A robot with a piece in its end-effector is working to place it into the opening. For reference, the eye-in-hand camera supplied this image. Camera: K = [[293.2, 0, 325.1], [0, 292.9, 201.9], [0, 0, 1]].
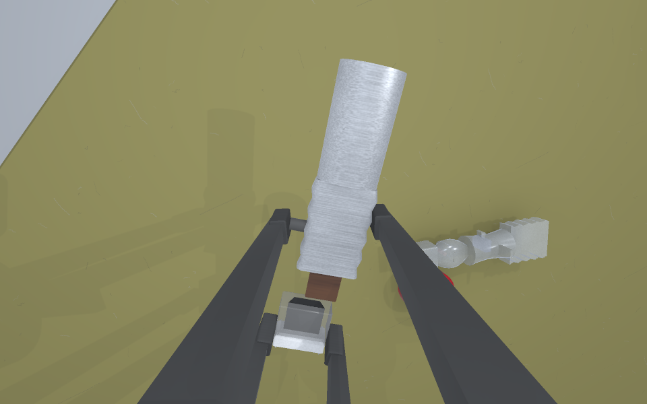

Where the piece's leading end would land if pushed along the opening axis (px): (317,308)

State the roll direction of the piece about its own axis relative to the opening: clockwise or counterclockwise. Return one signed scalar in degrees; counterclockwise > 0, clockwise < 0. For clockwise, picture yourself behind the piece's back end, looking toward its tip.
1
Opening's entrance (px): (307,302)
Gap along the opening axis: 5.8 mm
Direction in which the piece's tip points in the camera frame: [-0.20, 0.93, 0.30]
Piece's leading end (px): (320,297)
